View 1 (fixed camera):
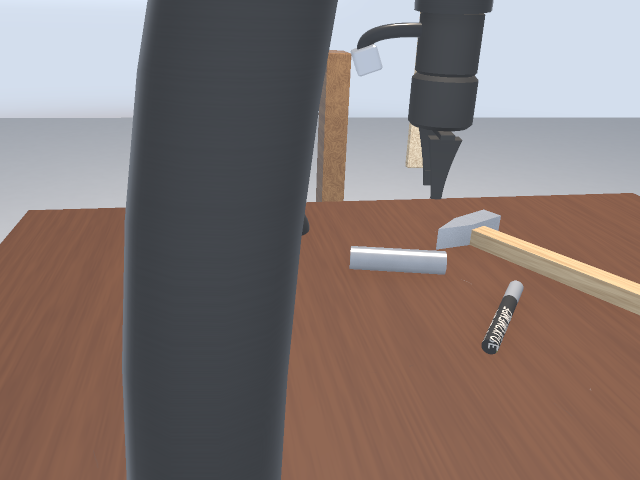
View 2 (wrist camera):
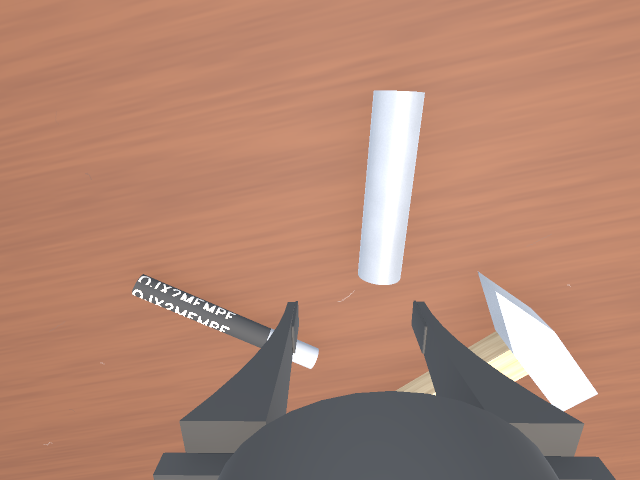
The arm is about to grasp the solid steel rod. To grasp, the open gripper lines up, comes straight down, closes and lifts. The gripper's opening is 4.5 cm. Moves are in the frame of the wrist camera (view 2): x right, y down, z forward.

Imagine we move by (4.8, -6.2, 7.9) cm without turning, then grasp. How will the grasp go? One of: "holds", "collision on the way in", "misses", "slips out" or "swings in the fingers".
collision on the way in
